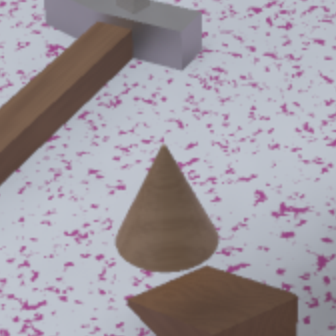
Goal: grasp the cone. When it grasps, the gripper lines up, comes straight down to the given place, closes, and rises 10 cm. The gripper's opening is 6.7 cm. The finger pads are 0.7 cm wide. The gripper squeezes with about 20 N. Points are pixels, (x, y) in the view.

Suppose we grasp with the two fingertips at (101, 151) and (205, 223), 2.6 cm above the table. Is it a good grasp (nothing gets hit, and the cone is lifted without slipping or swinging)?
Yes.
